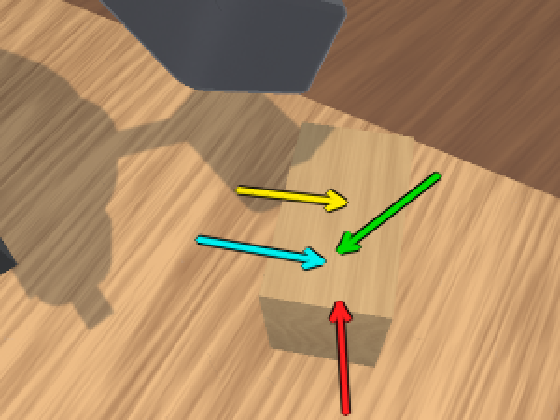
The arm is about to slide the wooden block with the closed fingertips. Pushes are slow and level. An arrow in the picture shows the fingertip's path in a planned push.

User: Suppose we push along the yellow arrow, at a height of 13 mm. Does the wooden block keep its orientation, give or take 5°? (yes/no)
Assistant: no
